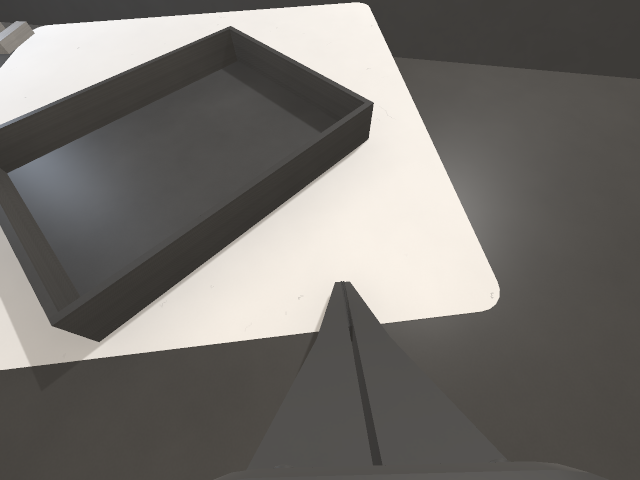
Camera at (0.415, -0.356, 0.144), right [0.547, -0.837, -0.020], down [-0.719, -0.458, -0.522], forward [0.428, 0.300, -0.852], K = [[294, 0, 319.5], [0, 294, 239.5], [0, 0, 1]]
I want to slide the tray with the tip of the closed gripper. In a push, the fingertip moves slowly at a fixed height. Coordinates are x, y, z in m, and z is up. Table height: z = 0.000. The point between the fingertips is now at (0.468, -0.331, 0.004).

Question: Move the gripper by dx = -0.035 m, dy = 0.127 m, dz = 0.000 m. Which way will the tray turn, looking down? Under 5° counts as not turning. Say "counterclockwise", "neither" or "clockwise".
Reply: clockwise

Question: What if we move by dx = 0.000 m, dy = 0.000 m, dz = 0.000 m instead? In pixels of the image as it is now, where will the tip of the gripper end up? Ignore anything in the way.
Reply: (342, 287)
